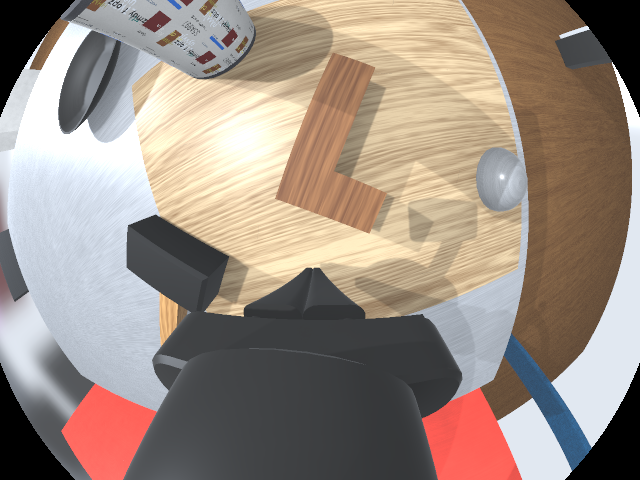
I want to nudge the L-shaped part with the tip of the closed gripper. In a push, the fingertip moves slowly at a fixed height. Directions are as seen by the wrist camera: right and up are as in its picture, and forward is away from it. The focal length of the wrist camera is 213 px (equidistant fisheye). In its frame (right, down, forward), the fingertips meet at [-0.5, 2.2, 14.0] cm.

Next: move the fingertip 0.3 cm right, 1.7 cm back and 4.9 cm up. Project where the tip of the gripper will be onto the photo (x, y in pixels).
[316, 192]

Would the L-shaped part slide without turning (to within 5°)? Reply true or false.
true

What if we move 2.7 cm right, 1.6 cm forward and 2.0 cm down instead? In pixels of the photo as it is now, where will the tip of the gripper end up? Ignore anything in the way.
[349, 295]

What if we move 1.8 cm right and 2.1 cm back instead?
[344, 278]

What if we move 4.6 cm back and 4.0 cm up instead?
[309, 199]

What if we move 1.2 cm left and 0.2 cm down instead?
[295, 276]
